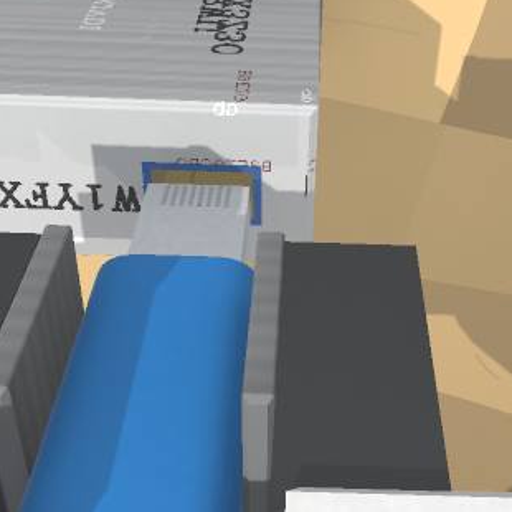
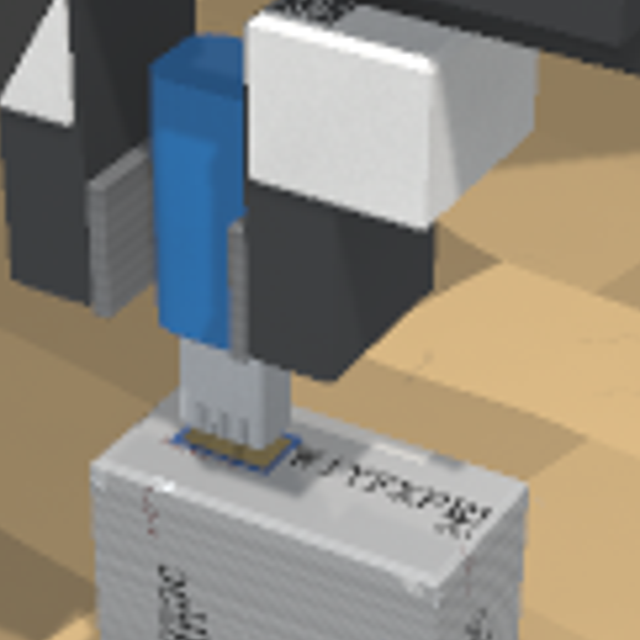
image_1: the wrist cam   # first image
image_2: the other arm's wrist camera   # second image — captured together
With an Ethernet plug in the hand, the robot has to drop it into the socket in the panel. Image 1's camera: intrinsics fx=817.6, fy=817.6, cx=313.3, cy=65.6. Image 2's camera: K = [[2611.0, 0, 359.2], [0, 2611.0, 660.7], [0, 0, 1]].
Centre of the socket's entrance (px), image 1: (202, 194)
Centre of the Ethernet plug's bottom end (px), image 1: (200, 205)
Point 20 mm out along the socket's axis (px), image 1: (176, 323)
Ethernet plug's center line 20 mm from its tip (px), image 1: (173, 341)
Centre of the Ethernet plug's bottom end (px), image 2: (236, 425)
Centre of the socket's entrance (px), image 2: (236, 440)
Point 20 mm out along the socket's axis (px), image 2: (234, 300)
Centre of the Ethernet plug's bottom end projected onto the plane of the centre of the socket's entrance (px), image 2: (236, 440)
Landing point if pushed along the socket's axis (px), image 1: (202, 193)

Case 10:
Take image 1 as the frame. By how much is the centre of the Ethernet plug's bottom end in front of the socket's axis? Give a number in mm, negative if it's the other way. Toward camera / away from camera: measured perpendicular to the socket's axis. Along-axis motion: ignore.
0.1

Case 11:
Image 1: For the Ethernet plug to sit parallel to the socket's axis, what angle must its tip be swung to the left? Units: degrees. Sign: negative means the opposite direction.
0

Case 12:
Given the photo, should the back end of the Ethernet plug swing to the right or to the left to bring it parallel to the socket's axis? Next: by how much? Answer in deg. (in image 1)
0 degrees

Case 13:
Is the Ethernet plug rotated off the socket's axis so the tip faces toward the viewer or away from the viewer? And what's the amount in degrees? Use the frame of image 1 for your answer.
0 degrees
